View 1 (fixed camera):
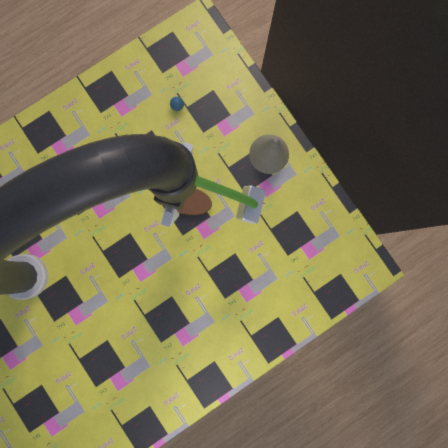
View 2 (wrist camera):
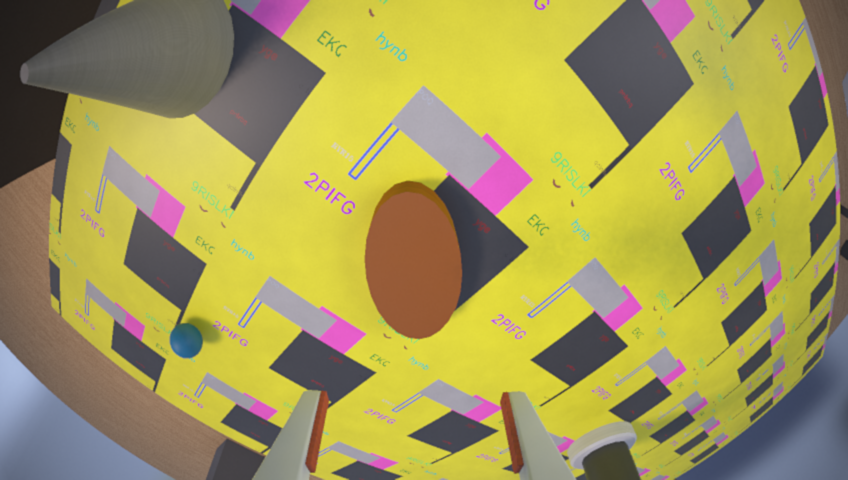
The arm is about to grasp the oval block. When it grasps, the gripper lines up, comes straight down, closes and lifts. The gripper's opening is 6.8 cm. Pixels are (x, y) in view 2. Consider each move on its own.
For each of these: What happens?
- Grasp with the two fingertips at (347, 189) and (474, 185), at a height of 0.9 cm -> It slips out as the fingers close.
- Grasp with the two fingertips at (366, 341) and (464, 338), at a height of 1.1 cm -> The fingers miss it, and close on air.
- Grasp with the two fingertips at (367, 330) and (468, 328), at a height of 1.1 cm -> It slips out as the fingers close.
